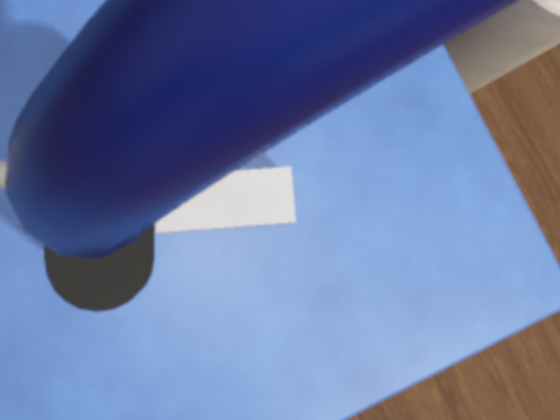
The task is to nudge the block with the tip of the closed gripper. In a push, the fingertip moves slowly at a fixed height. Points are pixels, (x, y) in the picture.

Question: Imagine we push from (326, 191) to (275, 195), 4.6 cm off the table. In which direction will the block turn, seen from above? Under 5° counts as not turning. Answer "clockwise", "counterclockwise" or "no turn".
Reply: no turn
